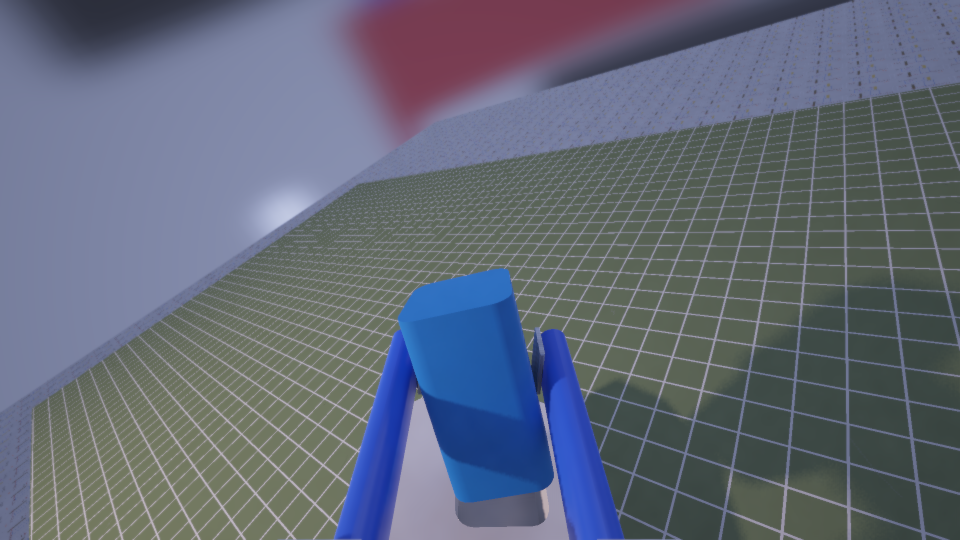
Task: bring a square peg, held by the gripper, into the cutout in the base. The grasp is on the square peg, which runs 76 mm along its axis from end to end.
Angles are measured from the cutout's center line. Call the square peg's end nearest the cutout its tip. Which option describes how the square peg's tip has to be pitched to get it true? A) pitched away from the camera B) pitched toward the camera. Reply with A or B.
A
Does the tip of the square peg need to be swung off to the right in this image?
No.
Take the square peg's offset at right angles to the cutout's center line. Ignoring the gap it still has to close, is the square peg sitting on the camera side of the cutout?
Yes
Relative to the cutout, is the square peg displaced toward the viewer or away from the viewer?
Toward the viewer
